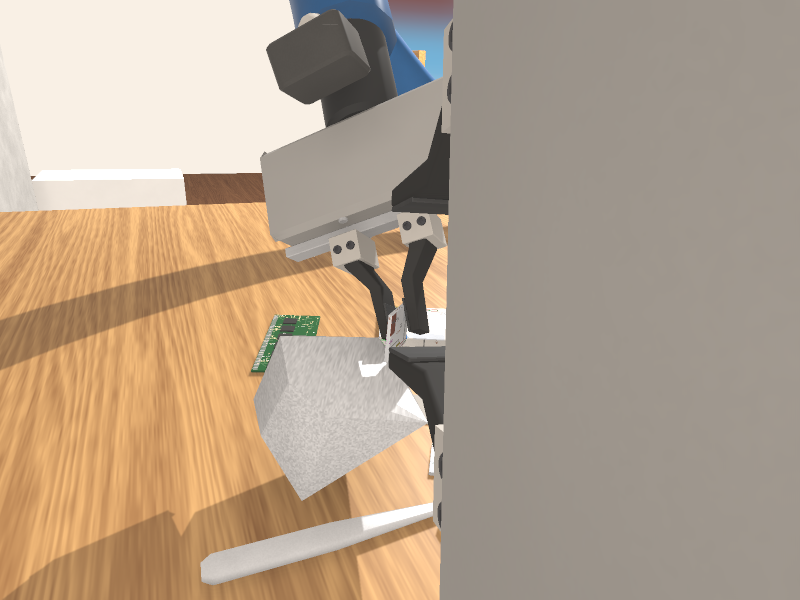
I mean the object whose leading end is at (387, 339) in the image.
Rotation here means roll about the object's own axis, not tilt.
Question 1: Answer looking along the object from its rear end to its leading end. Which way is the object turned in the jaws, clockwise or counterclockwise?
counterclockwise
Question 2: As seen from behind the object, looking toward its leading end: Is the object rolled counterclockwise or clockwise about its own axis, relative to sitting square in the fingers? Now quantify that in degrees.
25.7° counterclockwise
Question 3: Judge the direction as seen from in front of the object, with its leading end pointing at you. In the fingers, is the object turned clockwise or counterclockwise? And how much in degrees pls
25.7° clockwise
